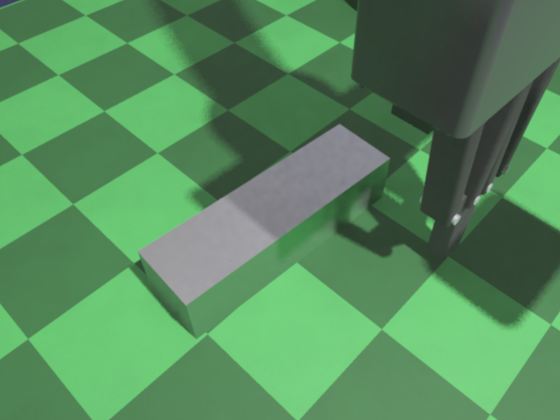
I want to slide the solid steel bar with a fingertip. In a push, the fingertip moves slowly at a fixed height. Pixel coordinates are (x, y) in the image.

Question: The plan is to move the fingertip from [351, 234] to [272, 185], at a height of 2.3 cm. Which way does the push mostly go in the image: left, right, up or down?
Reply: left

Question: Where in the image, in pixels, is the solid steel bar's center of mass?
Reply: [275, 220]

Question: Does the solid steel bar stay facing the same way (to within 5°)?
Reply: No
